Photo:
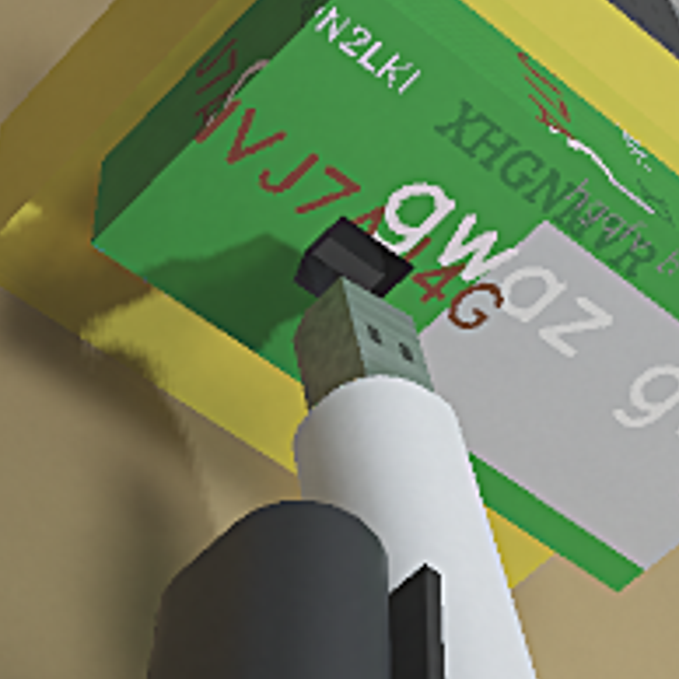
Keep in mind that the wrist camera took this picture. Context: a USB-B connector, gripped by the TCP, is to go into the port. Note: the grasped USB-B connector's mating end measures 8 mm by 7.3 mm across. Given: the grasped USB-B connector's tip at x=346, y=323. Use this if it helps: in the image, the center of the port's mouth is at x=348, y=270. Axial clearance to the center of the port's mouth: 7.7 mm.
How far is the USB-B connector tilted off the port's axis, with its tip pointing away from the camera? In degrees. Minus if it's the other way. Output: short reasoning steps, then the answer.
Tip at x=346, y=323
20 mm back along its center line: x=394, y=512
If it were straight, that would be at x=361, y=494
The difference has a component of 23.0 px away from the camera
At about 10.43 px/mm, that's 23.0 / 10.43 = 2.2 mm
Its tail end leans asin(2.2 / 20) = 6° that way, so its tip points toward the camera
Final answer: -6
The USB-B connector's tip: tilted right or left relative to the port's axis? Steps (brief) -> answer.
Tip at x=346, y=323
20 mm back along its center line: x=394, y=512
If it were straight, that would be at x=361, y=494
The difference has a component of 31.0 px right
At about 13.91 px/mm, that's 31.0 / 13.91 = 2.2 mm
Its tail end leans asin(2.2 / 20) = 6° that way, so its tip points left
Final answer: left
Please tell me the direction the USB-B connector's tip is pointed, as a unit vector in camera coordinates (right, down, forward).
[-0.18, -0.57, 0.80]
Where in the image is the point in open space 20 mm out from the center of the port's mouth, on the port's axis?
x=363, y=425
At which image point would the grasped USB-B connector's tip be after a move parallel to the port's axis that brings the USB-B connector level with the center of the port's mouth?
x=341, y=268
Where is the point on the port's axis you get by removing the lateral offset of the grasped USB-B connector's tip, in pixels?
x=354, y=325
